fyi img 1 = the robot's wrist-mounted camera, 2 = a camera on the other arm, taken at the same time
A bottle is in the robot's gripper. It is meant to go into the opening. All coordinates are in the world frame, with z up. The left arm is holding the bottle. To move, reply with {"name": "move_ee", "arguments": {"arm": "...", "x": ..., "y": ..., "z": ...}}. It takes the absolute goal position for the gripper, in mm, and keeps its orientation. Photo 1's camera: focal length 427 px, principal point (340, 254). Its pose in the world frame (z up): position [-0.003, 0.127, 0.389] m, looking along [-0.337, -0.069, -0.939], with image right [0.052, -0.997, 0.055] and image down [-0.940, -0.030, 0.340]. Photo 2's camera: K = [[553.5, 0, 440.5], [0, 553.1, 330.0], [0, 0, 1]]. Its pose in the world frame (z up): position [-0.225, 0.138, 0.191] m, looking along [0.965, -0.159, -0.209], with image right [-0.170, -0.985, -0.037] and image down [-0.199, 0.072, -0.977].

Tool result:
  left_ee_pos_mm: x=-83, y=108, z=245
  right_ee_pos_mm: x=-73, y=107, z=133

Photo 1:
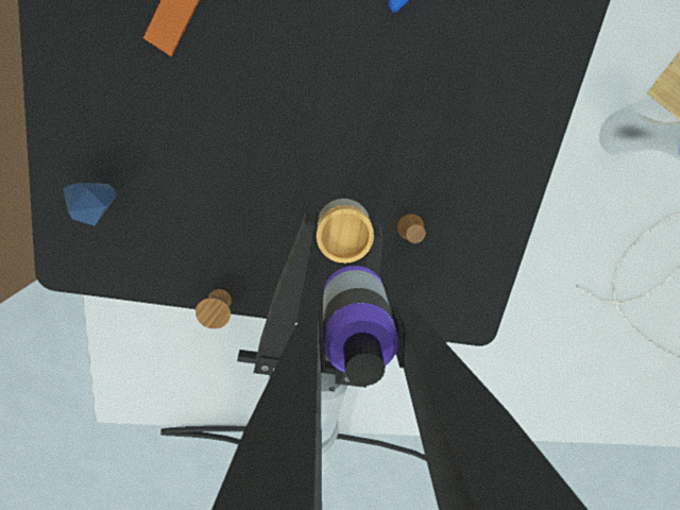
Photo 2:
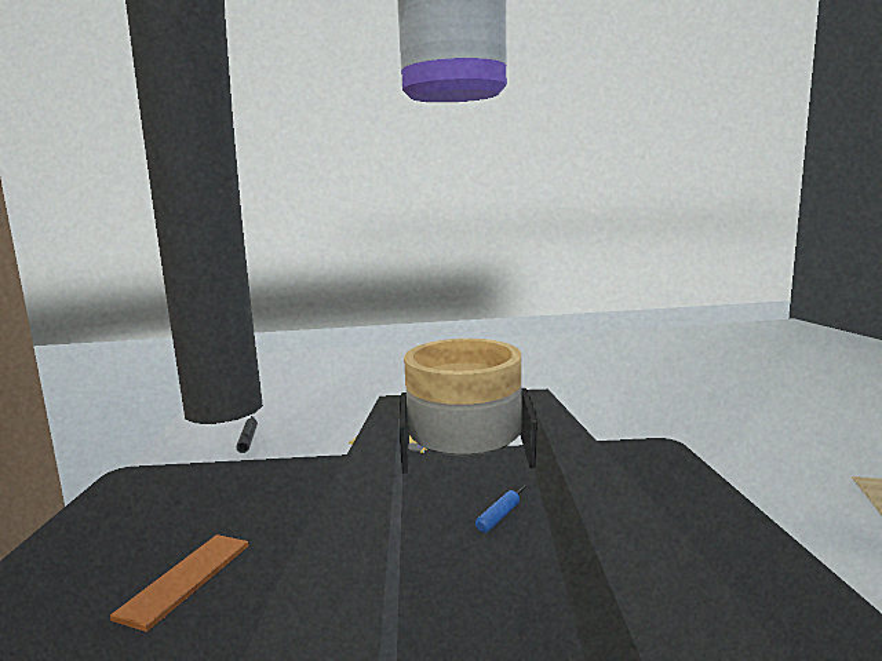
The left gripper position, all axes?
x=-83, y=108, z=245
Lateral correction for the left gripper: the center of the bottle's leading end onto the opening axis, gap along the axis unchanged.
{"name": "move_ee", "arguments": {"arm": "left", "x": -83, "y": 108, "z": 245}}
